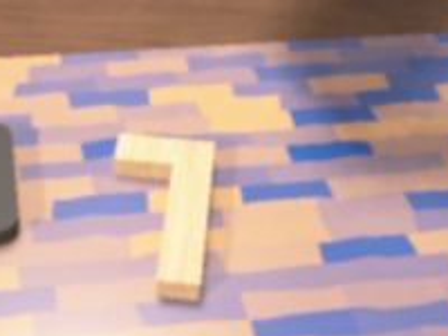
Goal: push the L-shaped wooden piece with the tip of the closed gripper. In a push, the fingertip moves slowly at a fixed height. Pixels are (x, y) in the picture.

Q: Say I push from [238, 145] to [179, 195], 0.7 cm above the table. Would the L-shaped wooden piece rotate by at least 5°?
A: Yes
